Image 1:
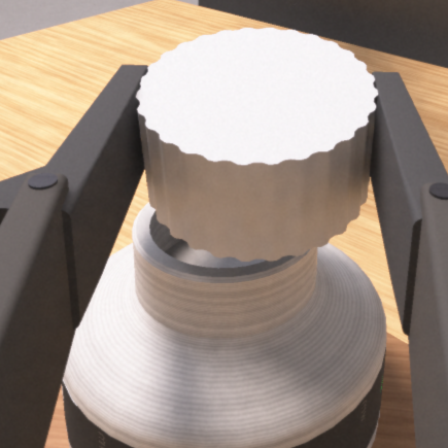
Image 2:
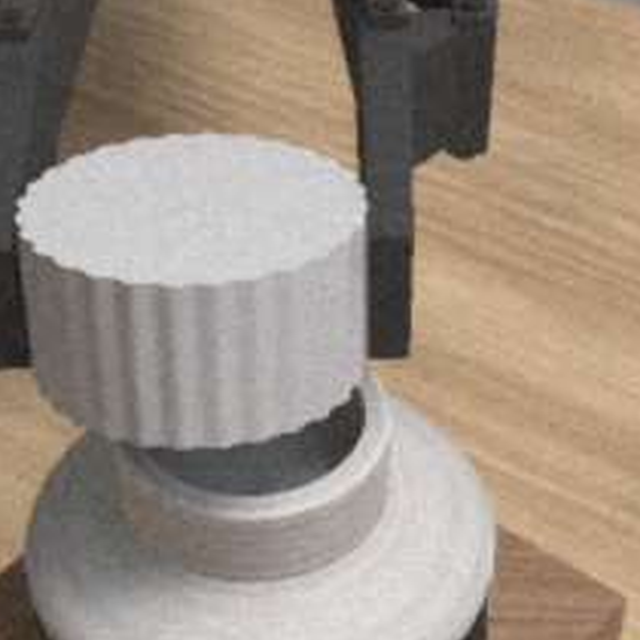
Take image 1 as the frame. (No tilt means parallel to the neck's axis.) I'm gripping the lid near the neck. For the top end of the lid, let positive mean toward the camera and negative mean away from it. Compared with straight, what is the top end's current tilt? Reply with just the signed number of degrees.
12

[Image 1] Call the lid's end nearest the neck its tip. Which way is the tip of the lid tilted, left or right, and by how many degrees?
Right, 2 degrees

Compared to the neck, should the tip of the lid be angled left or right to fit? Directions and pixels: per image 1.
Left.

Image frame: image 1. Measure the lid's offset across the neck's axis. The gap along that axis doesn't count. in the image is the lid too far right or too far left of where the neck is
too far right

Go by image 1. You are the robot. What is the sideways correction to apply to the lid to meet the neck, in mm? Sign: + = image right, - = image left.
-8.2 mm
